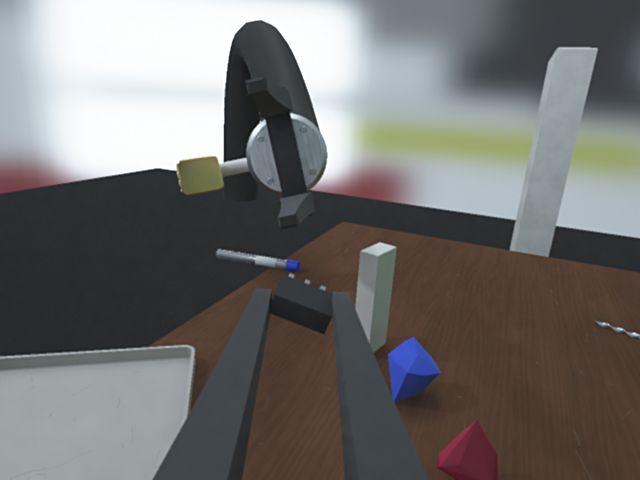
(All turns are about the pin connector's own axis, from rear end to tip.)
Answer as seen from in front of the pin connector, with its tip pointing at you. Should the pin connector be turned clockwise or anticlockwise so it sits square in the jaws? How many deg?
19° clockwise
